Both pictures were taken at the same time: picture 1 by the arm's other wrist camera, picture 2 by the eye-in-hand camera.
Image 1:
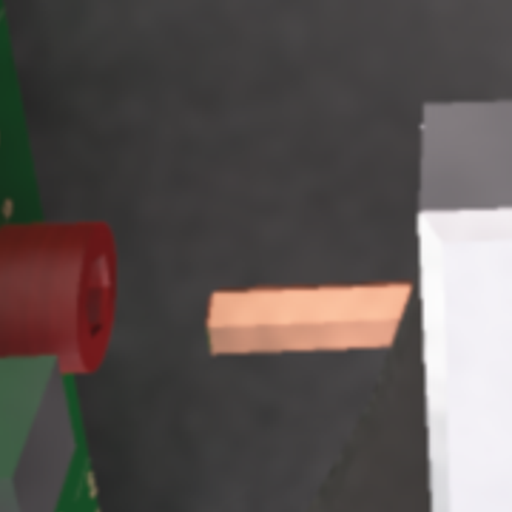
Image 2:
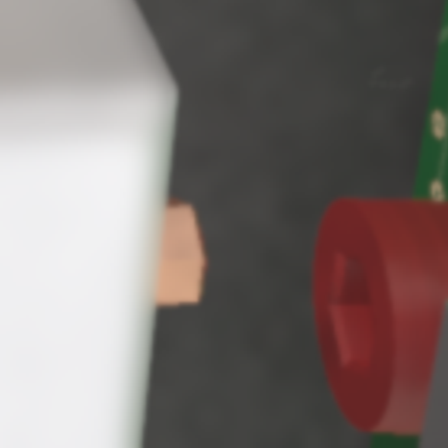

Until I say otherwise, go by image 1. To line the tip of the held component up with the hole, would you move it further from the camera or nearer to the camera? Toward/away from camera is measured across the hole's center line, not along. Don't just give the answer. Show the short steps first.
Image 1: leading end at (212, 320), hole at (98, 295)
Image 2: leading end at (192, 248), hole at (351, 312)
Let g be the gap along the axis, d the offset away from image 1's camera, and s the offset downward in image 1
s ≈ 2.4 mm
In image 1 it looks 9.5 mm out along the axis: 0.97 g + 0.26 d = 9.5
In image 2 it looks -3.1 mm across the axis (down is positive): -0.99 d - 0.15 s = -3.1
Solving: g = 9.1 mm, d = 2.8 mm
Answer: nearer

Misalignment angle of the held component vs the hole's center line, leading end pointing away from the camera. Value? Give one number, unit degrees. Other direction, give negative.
3

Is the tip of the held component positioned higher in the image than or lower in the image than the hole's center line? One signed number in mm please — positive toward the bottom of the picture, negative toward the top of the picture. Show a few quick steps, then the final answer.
Leading end at (212, 320), hole at (98, 295)
Gap along the axis ≈ 9.1 mm
Pushed straight in, it lands at (104, 324)
Its miss has a component of 29.7 px toward the bottom of the picture
Scale that way ≈ 12.38 px/mm
Offset = 29.7 / 12.38 = 2.4 mm
Answer: 2.4
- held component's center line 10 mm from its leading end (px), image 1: (327, 315)
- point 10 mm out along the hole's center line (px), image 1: (218, 290)
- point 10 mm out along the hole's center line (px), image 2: (171, 309)
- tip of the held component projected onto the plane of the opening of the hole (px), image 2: (358, 252)

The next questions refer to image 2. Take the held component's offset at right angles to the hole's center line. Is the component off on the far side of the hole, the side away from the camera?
No
